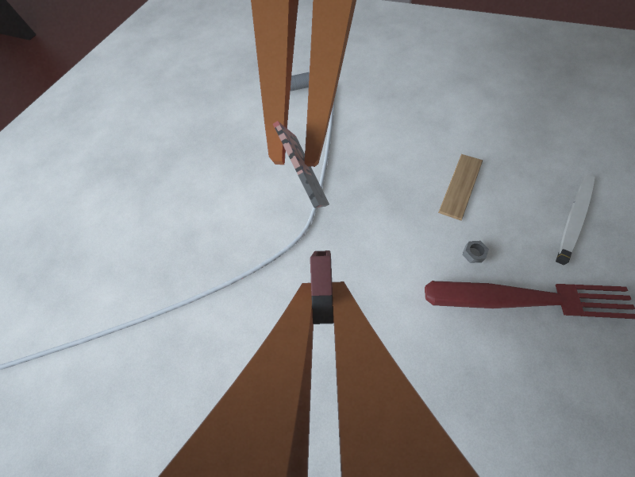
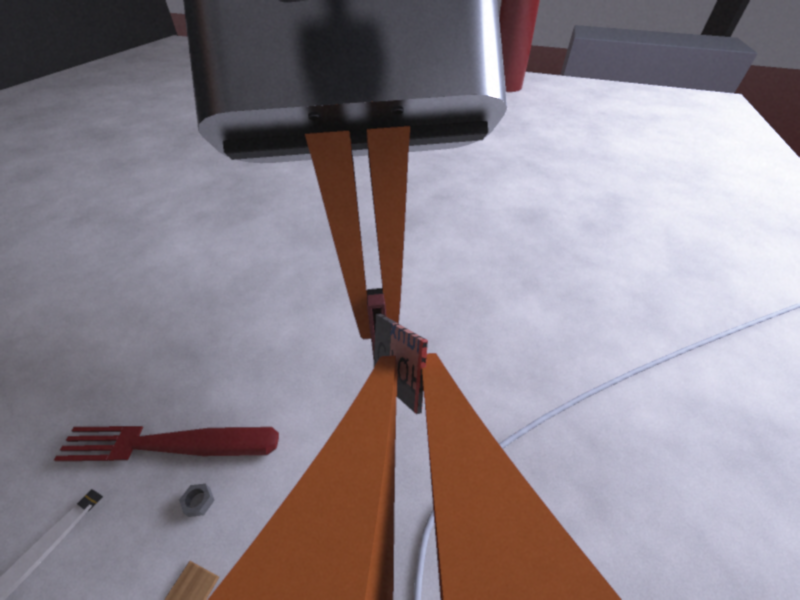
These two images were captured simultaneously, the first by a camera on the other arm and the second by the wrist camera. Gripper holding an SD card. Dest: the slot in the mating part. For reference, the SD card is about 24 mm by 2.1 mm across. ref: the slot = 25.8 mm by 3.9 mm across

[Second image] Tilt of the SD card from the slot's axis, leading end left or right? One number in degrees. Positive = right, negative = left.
-24

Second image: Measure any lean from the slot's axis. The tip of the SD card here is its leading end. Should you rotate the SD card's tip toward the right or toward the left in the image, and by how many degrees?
Toward the right, 24°

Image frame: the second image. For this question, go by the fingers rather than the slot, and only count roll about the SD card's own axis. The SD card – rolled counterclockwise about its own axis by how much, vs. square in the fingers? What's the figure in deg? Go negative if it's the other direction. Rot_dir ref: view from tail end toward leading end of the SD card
-9

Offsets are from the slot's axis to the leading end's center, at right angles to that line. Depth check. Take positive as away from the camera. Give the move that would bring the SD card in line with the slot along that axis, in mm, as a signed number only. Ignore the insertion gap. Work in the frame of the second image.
+4.7

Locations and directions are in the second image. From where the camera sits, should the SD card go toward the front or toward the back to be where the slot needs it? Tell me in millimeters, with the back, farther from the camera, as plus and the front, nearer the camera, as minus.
+4.7 mm

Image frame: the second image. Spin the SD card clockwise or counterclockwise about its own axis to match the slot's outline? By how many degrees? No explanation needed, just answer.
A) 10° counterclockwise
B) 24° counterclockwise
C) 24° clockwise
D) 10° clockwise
A

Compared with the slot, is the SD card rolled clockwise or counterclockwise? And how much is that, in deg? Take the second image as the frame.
Clockwise, 10°
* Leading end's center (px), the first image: (322, 206)
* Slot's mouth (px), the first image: (321, 253)
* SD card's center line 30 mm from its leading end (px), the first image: (287, 134)
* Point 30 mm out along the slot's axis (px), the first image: (318, 177)
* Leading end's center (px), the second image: (376, 345)
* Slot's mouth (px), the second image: (379, 336)
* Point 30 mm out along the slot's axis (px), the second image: (383, 370)
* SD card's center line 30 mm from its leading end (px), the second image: (418, 375)
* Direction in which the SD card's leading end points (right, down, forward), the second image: [-0.48, -0.22, 0.85]
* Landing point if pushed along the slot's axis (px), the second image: (375, 326)
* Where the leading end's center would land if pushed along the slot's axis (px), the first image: (324, 253)
